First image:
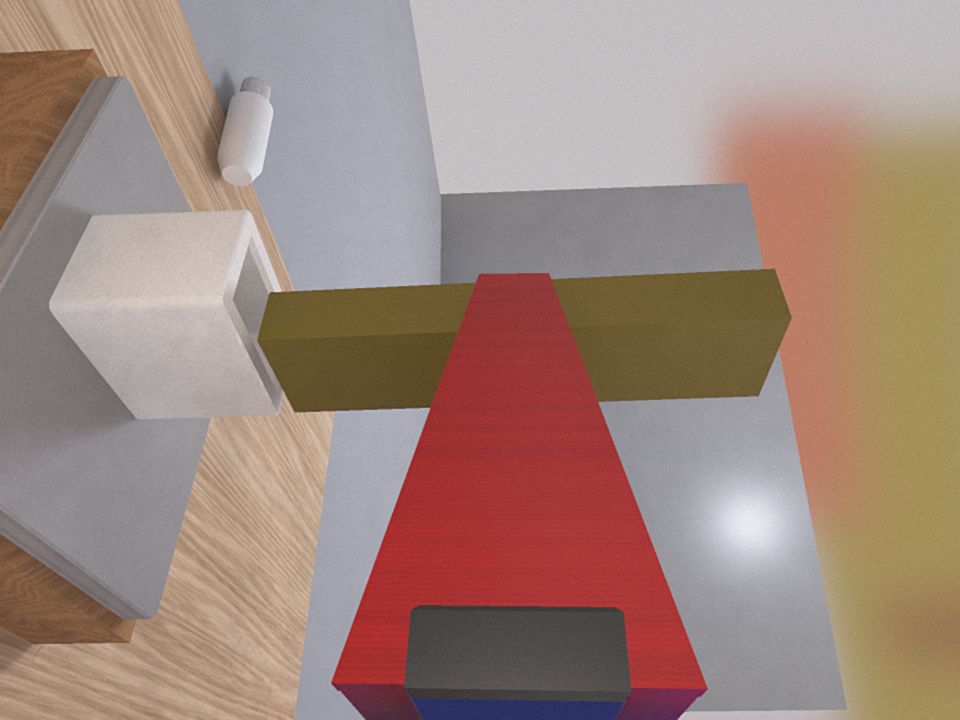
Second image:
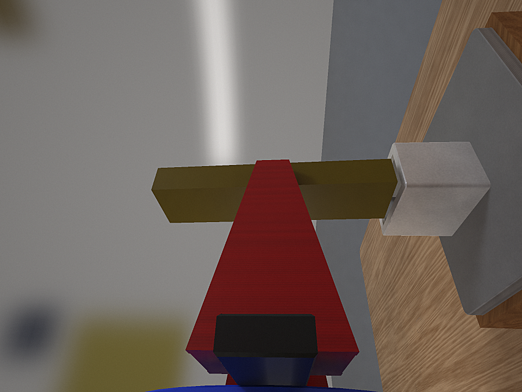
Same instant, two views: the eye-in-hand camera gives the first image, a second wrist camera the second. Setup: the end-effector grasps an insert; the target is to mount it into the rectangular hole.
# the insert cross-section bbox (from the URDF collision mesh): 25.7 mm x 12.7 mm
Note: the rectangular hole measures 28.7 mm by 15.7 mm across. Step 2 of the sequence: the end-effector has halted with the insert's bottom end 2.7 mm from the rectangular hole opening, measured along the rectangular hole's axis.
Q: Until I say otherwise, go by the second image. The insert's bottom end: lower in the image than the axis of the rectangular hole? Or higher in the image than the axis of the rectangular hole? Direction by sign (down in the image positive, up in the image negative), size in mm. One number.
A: -1
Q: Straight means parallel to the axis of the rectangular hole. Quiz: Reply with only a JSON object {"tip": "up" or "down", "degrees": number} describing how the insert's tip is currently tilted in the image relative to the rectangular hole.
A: {"tip": "up", "degrees": 2}
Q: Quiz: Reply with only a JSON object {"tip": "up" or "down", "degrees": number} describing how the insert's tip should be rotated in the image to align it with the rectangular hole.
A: {"tip": "down", "degrees": 2}
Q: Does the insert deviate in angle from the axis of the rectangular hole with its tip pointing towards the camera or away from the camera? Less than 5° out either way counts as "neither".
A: neither
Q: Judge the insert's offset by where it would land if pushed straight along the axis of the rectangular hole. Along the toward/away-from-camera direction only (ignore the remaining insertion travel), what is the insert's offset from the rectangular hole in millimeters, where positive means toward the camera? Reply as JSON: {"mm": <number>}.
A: {"mm": 8}
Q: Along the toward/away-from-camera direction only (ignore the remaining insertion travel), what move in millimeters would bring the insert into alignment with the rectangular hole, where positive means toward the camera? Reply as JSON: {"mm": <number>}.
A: {"mm": -8}
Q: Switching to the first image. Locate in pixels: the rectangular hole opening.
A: (265, 317)
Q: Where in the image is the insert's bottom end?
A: (282, 354)
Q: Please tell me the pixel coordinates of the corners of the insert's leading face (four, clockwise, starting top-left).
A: (269, 292), (304, 367), (294, 412), (256, 340)
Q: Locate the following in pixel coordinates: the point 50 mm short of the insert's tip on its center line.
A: (515, 345)
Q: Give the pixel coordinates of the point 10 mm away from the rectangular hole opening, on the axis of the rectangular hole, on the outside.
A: (312, 316)
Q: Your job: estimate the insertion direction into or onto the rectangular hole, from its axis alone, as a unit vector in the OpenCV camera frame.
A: [-1.00, 0.03, 0.03]
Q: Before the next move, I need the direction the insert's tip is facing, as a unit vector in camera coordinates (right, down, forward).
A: [-1.00, 0.04, 0.07]
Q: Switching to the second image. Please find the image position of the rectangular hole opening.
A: (387, 191)
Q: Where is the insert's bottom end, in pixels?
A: (387, 189)
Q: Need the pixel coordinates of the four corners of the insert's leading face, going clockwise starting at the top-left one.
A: (391, 158), (397, 181), (384, 218), (378, 196)
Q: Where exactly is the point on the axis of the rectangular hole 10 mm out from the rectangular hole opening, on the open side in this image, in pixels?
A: (365, 191)
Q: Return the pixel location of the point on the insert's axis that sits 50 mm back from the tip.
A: (273, 193)
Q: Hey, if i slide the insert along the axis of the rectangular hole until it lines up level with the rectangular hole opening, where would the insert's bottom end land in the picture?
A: (393, 189)
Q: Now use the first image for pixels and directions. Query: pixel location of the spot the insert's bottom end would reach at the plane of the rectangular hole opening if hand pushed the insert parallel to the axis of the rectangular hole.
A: (270, 355)
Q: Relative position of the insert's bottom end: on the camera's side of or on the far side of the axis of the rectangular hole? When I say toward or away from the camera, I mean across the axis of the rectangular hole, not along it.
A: far side
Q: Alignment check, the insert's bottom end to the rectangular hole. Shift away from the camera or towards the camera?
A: towards
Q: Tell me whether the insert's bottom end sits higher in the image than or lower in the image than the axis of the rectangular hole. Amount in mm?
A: lower, 8 mm
